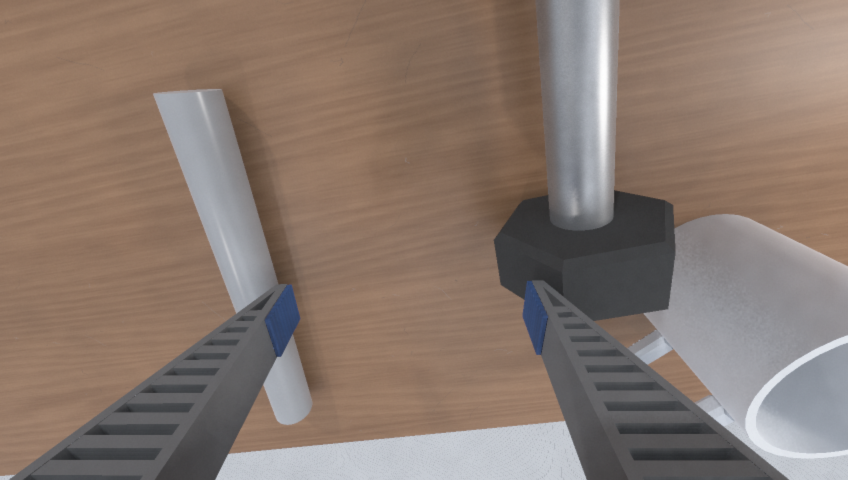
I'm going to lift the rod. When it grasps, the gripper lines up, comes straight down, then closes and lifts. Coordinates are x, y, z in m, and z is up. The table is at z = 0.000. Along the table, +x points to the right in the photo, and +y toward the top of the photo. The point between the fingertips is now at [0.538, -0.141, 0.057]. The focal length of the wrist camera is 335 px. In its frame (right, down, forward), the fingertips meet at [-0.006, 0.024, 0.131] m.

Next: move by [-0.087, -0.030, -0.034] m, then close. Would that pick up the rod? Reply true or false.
false
